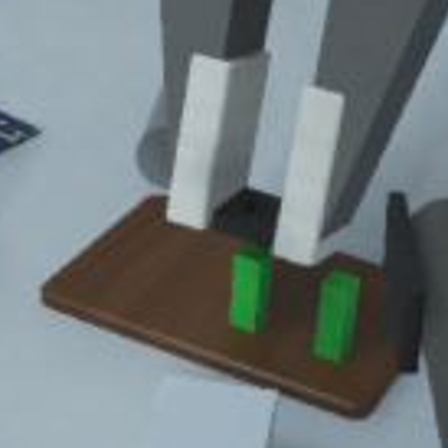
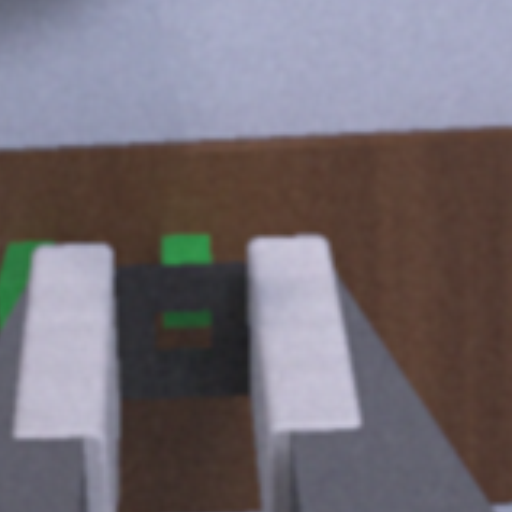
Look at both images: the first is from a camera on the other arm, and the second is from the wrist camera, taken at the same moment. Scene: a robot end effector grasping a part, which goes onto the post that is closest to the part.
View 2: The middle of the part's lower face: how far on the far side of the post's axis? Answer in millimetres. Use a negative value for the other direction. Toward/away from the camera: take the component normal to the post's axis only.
0.1
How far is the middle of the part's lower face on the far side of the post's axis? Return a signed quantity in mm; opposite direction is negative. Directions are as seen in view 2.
0.1
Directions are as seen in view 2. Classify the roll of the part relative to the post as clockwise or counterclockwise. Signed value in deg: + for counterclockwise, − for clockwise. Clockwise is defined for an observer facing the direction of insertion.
-1
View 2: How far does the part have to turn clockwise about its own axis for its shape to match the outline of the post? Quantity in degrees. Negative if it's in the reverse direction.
-1
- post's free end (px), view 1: (253, 251)
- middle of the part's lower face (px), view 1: (259, 226)
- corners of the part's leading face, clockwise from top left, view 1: (209, 229), (243, 202), (308, 223), (276, 251)
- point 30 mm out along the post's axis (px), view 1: (263, 130)
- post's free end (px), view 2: (188, 303)
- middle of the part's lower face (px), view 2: (182, 323)
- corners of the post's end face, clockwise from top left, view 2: (162, 281), (212, 279), (214, 325), (165, 327)
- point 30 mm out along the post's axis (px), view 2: (192, 397)
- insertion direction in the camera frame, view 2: [0.03, -0.26, 0.97]
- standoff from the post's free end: 6.7 mm
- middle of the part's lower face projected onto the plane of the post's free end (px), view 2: (182, 304)
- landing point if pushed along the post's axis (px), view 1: (257, 252)
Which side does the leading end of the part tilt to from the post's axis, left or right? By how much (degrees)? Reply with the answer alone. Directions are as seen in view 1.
left, 2°
